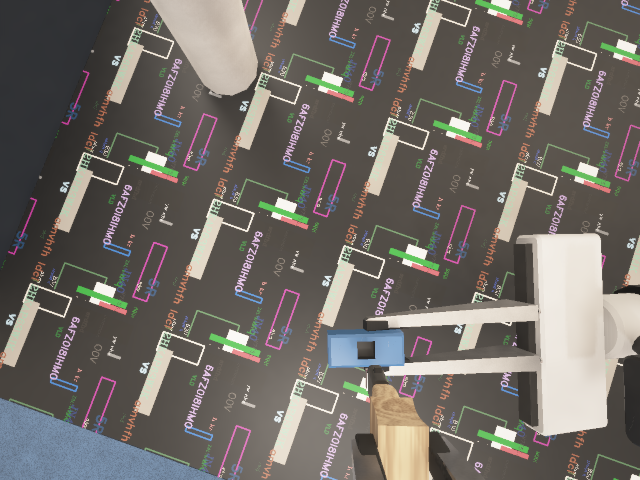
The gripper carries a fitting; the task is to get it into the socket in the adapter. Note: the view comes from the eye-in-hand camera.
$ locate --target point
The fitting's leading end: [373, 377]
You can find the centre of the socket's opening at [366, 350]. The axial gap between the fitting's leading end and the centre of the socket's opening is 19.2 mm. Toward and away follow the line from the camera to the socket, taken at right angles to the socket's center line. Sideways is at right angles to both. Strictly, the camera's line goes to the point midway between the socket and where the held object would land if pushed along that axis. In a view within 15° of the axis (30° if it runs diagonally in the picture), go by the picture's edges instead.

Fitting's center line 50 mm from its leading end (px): [386, 413]
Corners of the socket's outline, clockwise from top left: [357, 341], [374, 341], [375, 359], [357, 359]
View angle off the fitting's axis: 18 deg
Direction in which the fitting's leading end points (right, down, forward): [0.03, 0.04, 1.00]
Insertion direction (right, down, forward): [-0.01, 0.02, 1.00]
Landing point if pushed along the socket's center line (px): [369, 366]
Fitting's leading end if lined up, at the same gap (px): [370, 359]
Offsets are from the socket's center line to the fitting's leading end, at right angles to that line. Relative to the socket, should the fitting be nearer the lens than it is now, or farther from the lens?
Nearer
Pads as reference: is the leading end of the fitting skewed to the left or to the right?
Right
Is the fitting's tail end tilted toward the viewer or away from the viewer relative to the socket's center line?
Toward
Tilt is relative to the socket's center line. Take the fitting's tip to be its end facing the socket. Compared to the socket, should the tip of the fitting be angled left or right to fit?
Left.
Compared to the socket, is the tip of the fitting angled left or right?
Right.
